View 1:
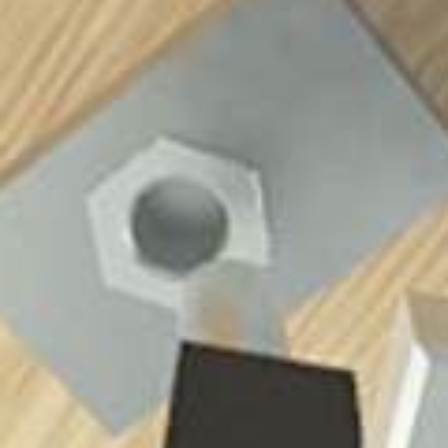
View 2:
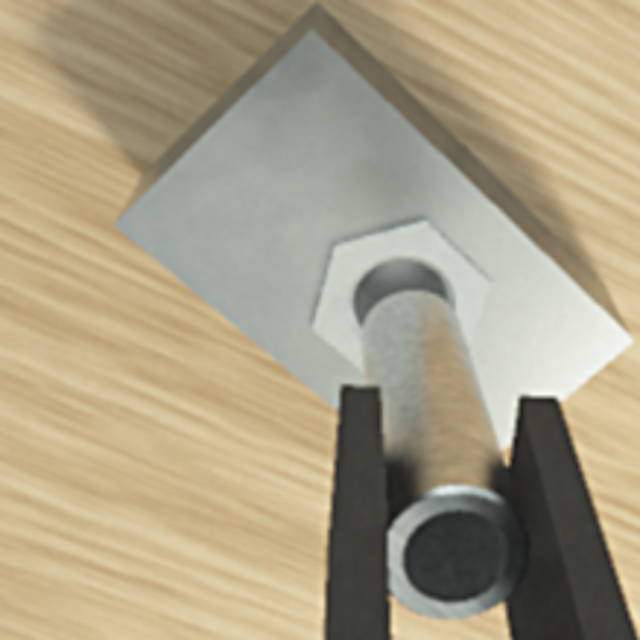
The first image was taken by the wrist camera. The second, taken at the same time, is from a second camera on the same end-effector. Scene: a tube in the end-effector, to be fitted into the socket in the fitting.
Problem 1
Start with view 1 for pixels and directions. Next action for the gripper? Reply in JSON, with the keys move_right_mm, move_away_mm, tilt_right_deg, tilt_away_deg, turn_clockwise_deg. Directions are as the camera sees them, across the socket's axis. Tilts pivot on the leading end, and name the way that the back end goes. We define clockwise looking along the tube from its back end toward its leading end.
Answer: {"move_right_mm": -9.9, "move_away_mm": 0.0, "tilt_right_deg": -6, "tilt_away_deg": -1, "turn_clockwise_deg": 0}
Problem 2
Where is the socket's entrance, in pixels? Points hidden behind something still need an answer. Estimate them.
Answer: (179, 228)
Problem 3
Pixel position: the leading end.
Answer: (228, 304)
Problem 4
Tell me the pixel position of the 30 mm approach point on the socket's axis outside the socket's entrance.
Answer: (166, 293)
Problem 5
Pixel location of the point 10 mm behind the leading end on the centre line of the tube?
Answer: (232, 332)
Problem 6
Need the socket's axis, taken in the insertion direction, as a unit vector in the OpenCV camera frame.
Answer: [-0.01, -0.34, 0.94]
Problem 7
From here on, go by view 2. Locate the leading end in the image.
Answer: (412, 338)
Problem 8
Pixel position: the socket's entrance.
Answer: (401, 305)
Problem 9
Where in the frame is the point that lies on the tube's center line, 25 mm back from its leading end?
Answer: (426, 411)
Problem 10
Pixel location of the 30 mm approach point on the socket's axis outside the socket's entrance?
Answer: (408, 391)
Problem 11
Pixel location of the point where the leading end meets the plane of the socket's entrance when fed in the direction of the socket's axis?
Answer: (403, 257)
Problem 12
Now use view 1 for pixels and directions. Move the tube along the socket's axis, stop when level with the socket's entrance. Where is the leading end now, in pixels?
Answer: (234, 236)
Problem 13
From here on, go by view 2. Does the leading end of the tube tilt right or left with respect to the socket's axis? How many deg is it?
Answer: 2° left
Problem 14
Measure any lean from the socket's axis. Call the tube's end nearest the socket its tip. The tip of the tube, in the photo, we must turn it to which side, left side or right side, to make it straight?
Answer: right
